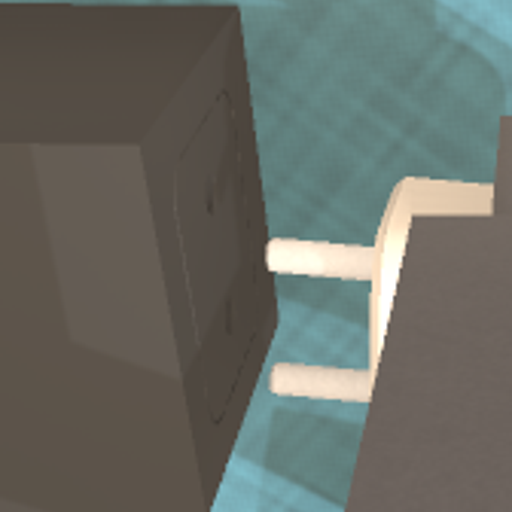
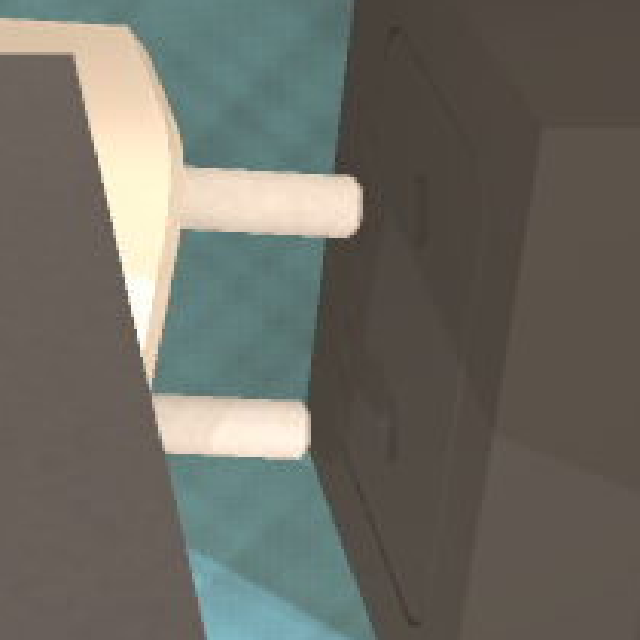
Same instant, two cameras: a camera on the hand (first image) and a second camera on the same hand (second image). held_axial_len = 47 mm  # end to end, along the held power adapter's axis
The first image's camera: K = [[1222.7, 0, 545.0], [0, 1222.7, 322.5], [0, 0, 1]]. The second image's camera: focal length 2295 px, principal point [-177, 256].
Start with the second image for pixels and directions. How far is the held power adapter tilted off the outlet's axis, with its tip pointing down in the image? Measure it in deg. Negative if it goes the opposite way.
3
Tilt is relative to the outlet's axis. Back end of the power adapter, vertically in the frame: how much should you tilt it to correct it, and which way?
3°, down
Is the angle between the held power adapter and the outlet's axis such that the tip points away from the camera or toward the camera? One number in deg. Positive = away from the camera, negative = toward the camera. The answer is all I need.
4
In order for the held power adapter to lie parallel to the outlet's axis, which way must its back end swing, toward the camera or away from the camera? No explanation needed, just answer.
away
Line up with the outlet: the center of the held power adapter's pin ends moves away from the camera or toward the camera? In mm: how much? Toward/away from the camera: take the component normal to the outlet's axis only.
10 mm away
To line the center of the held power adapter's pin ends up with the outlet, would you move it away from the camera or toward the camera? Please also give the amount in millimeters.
10 mm away
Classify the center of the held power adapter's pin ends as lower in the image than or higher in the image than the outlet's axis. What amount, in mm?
0 mm
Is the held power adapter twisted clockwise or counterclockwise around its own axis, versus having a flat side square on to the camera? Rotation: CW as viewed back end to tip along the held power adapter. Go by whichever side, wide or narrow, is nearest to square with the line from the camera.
clockwise
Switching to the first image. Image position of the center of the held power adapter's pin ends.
[270, 317]
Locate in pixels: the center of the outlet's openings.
[221, 256]
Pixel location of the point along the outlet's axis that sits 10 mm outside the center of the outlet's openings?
[293, 256]
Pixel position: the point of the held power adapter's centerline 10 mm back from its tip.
[345, 324]
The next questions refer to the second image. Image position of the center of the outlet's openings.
[403, 321]
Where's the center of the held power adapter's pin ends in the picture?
[329, 322]
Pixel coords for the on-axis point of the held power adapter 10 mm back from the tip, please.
[194, 314]
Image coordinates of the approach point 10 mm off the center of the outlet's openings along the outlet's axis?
[274, 321]
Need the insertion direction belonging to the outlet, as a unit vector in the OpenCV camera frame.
[1.00, 0.00, 0.01]
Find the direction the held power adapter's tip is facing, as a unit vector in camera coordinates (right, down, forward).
[1.00, 0.05, 0.08]
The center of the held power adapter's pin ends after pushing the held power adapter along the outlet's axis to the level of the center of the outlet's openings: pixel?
[438, 322]
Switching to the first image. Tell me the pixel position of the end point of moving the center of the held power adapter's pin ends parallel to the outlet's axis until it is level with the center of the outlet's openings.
[211, 317]
